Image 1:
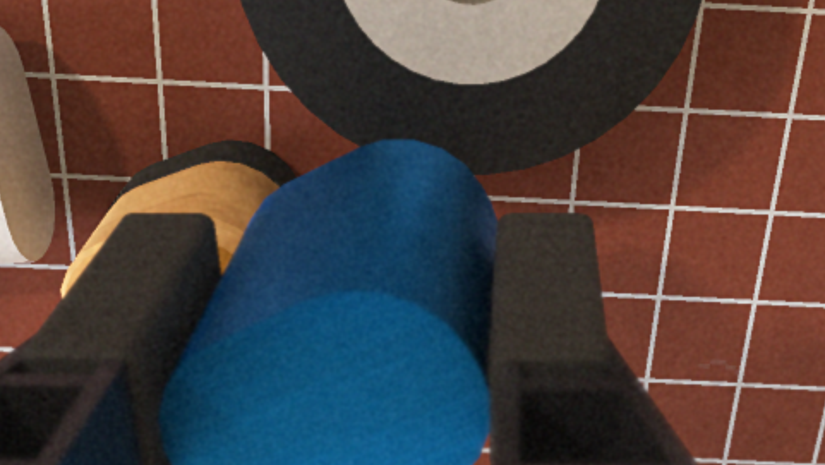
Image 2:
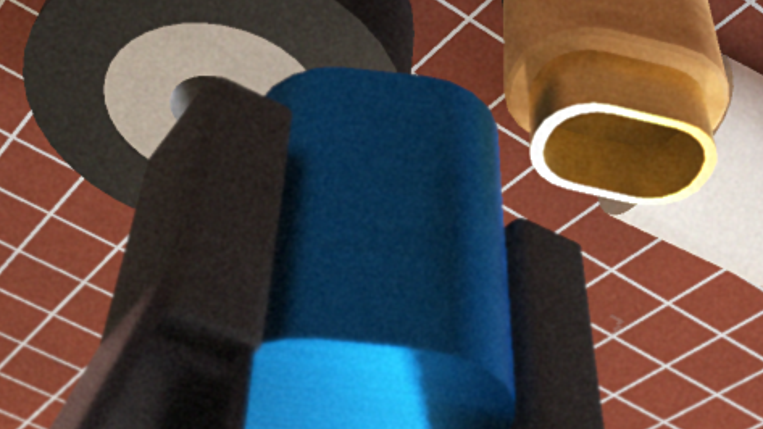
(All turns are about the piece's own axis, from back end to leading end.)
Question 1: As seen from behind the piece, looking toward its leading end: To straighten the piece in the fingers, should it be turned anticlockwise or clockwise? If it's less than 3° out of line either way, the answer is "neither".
clockwise

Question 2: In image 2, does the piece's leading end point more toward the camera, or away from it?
away
